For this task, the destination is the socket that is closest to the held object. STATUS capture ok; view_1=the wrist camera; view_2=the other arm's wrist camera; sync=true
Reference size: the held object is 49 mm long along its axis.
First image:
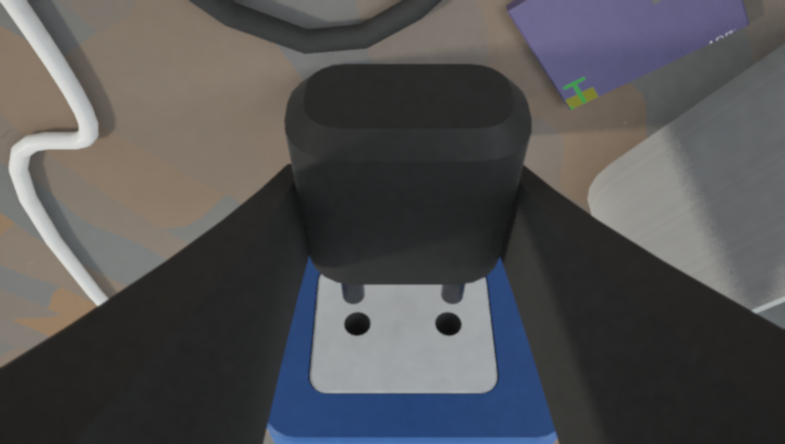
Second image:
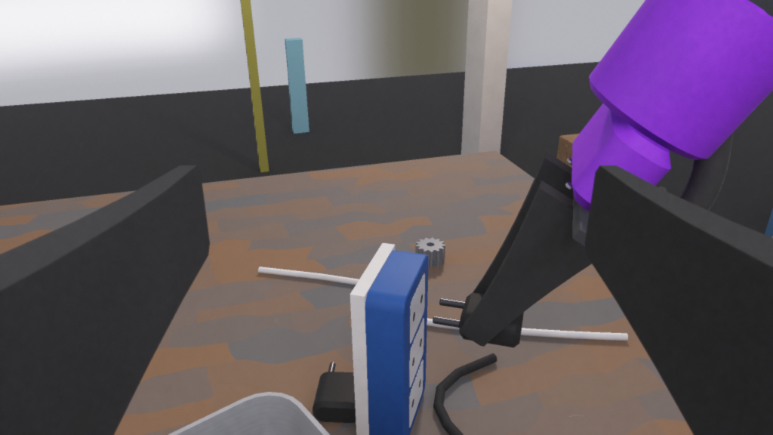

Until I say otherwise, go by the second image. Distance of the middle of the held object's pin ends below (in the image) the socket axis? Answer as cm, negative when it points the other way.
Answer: -0.01
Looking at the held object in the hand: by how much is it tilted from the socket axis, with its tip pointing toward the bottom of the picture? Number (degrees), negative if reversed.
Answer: 0
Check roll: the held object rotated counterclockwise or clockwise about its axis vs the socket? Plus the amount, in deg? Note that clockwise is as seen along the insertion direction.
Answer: 0°
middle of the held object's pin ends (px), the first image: (402, 295)
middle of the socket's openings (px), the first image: (402, 323)
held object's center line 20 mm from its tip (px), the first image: (404, 233)
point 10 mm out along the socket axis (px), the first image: (403, 299)
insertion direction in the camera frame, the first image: [0.00, 0.62, 0.79]
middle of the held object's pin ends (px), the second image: (436, 310)
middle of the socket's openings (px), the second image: (417, 307)
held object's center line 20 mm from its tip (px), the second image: (470, 315)
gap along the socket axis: 1.13 cm
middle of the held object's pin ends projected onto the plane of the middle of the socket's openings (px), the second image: (417, 307)
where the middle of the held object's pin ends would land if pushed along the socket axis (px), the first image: (402, 323)
